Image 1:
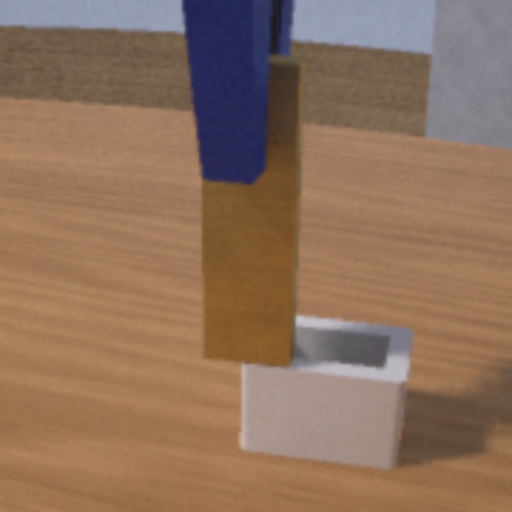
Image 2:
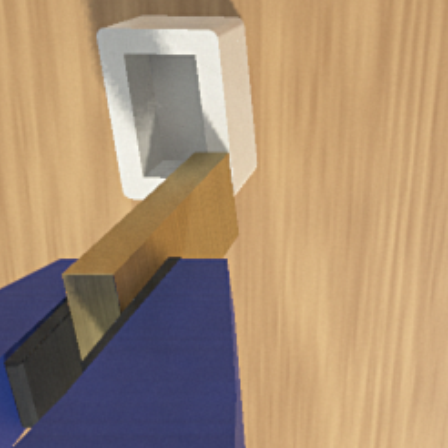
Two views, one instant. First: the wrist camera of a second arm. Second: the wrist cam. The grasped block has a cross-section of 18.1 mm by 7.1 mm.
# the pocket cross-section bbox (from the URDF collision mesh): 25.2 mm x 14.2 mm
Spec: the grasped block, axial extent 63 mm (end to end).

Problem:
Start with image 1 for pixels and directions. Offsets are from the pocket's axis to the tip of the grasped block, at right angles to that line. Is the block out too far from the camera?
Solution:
No
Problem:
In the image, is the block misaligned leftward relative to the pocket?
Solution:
Yes
